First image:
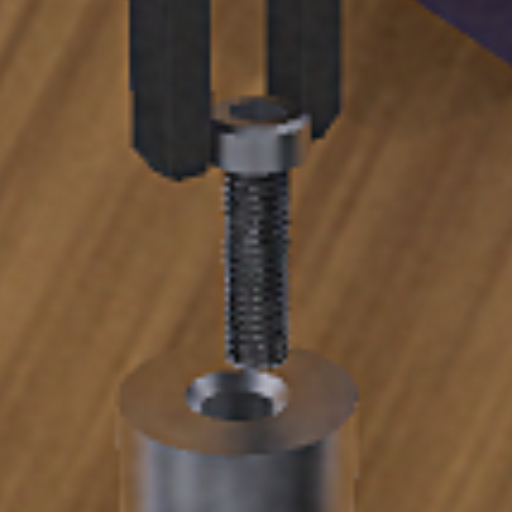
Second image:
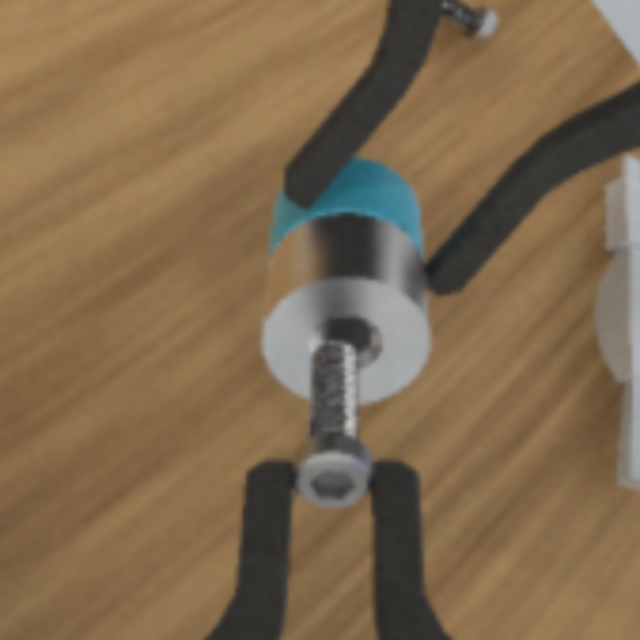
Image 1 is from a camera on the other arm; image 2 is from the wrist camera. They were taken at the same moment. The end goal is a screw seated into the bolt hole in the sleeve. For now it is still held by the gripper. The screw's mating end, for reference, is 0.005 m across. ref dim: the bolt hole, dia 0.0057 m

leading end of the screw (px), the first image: (256, 357)
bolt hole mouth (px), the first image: (237, 394)
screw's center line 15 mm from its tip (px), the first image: (256, 175)
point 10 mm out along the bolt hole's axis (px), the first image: (237, 278)
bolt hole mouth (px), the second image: (346, 343)
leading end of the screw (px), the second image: (334, 356)
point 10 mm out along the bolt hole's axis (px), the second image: (346, 402)
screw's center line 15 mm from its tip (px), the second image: (333, 450)
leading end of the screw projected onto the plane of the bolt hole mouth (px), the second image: (335, 338)
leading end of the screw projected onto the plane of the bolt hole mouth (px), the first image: (256, 393)
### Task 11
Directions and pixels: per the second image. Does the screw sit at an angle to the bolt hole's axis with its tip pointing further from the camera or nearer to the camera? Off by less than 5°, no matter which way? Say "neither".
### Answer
neither
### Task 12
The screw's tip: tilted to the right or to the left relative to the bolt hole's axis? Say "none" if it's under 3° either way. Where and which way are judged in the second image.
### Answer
none
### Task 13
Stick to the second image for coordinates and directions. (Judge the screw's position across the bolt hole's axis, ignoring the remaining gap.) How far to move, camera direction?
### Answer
0.8 mm away from the camera.
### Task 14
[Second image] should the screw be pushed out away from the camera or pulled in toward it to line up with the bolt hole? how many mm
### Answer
pushed out away from the camera, 0.8 mm
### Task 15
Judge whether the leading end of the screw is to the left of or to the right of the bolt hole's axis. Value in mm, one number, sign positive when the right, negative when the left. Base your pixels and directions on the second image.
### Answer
-1.2
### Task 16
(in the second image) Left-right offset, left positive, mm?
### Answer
1.2 mm
